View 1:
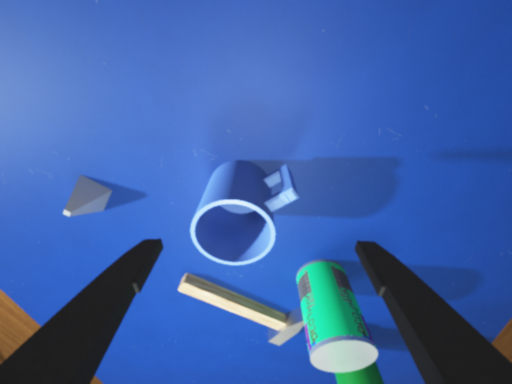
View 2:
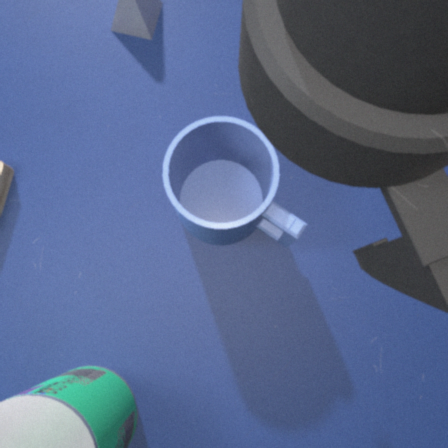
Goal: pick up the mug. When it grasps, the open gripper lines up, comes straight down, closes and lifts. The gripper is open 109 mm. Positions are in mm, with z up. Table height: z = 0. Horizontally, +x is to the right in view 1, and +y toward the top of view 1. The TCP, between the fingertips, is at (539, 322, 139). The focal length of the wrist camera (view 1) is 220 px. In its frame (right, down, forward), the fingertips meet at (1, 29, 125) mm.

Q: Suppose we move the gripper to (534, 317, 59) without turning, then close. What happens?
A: A finger catches its edge, and pushes it aside.
